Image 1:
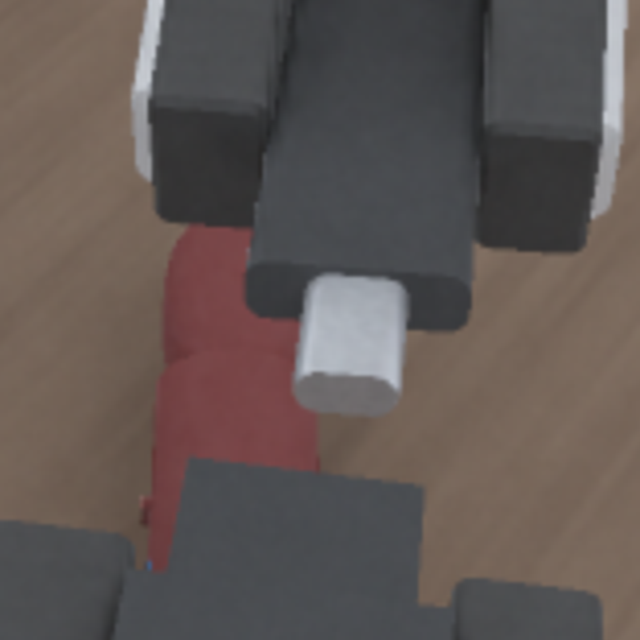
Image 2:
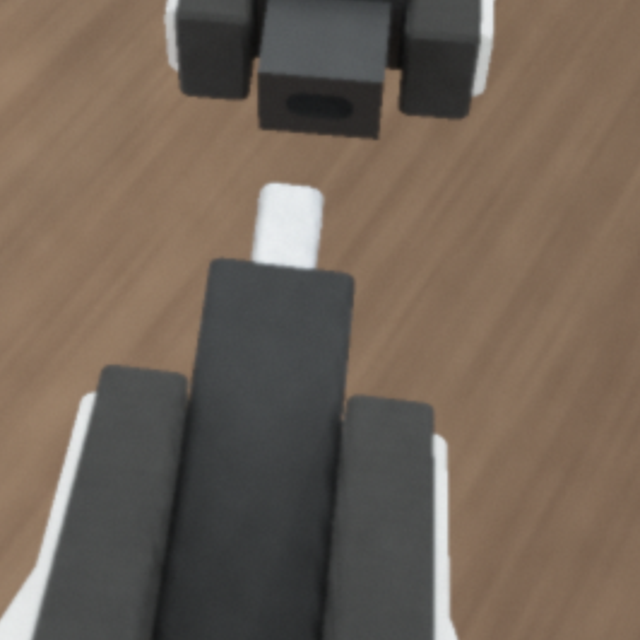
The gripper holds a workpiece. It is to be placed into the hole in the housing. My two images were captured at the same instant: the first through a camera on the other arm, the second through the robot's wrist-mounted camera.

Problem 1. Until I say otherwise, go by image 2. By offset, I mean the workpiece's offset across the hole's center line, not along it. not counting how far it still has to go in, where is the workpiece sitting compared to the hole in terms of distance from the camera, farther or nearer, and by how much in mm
nearer, 0.7 mm

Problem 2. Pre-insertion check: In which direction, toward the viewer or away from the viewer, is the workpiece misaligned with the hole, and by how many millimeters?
Toward the viewer, 0.7 mm

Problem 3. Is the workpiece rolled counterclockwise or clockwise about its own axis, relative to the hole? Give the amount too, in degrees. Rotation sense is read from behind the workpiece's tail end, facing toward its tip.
clockwise, 3.0°

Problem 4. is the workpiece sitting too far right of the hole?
no

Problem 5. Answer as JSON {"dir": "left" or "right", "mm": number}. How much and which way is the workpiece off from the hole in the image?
{"dir": "left", "mm": 1.4}
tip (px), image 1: [346, 394]
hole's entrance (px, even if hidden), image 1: [298, 538]
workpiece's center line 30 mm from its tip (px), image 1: [382, 75]
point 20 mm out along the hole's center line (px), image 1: [331, 284]
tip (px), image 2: [292, 194]
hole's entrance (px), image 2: [319, 106]
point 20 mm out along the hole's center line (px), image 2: [296, 304]
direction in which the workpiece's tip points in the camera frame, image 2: [0.11, -0.81, 0.58]
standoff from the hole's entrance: 10.0 mm
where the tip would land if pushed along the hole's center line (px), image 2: [303, 99]
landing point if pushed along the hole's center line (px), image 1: [330, 529]
